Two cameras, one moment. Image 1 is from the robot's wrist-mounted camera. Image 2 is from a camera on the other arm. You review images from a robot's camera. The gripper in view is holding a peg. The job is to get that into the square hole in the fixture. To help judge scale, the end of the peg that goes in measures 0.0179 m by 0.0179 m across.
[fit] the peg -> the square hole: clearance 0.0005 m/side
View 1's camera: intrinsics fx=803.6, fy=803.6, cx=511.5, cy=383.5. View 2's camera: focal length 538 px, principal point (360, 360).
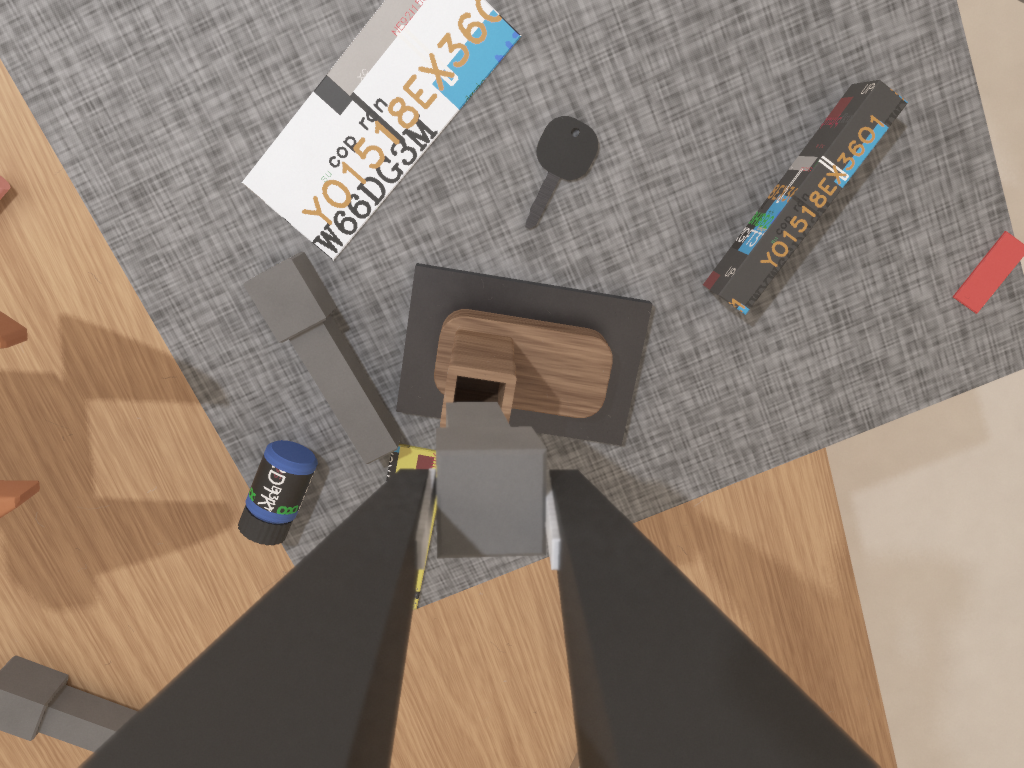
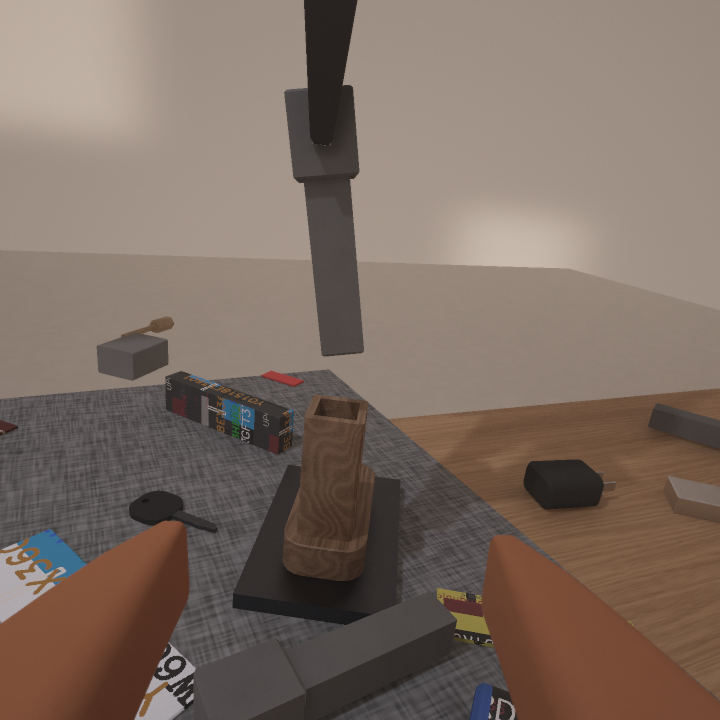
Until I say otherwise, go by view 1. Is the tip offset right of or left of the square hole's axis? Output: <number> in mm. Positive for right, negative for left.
-1.6

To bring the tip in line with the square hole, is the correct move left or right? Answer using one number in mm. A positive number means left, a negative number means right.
-1.6

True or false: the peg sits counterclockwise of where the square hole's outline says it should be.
True.

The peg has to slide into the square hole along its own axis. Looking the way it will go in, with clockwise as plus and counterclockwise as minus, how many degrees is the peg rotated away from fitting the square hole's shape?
-9°

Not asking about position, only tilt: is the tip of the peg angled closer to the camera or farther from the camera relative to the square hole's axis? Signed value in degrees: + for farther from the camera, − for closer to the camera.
10

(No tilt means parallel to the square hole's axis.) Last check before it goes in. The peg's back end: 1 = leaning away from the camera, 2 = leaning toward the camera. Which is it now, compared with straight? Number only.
2
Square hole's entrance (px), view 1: (477, 402)
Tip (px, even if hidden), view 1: (471, 426)
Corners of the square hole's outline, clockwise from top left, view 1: (457, 375), (505, 383), (498, 428), (450, 421)
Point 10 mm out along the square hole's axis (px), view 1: (477, 410)
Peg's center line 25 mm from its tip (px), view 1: (475, 440)
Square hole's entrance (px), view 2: (337, 408)
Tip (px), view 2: (342, 350)
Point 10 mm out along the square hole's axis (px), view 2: (339, 388)
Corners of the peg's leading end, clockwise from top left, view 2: (324, 347), (359, 344), (361, 353), (324, 356)
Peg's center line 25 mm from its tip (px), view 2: (337, 293)
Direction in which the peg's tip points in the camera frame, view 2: [0.08, 0.96, 0.27]
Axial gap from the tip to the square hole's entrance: 28.8 mm
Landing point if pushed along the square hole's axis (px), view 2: (337, 410)
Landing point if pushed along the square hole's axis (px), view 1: (473, 401)

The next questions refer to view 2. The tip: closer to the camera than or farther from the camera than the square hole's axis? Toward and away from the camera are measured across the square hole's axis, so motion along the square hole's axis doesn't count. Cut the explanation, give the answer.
Closer

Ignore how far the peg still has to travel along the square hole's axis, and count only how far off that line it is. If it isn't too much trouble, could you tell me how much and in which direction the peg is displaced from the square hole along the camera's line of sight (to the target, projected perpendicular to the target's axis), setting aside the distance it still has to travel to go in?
1.6 mm toward the camera
